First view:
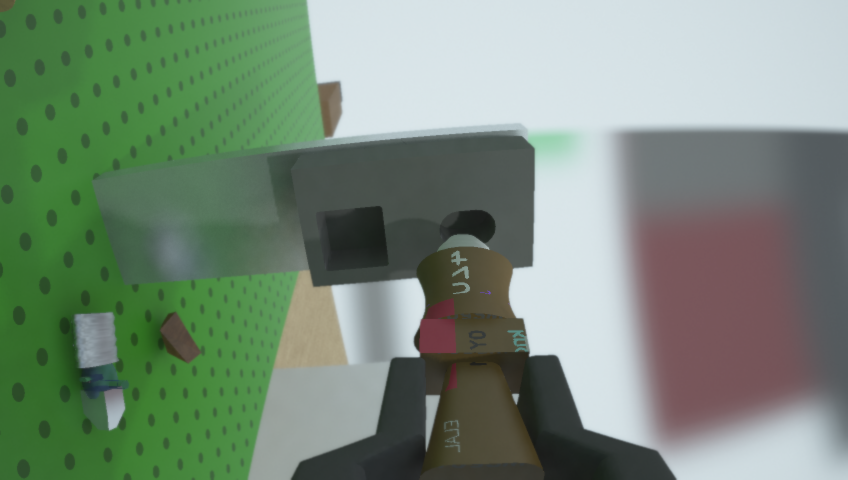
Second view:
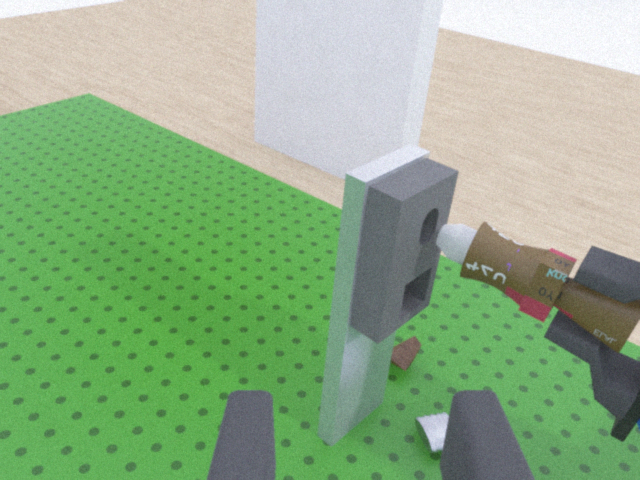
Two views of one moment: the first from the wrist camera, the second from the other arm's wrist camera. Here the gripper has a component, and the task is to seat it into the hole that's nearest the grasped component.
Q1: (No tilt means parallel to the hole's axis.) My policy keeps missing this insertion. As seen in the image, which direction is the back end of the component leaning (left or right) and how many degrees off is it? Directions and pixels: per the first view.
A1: Left, 7 degrees
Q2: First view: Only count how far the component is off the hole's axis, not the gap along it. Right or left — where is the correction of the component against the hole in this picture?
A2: Right
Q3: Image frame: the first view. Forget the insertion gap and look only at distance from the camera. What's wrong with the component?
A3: Too far from the camera.
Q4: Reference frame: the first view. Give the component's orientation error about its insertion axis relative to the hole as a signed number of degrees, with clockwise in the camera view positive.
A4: 4°
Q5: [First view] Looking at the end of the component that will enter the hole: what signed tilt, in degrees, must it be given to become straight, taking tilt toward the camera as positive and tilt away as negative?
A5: -7°
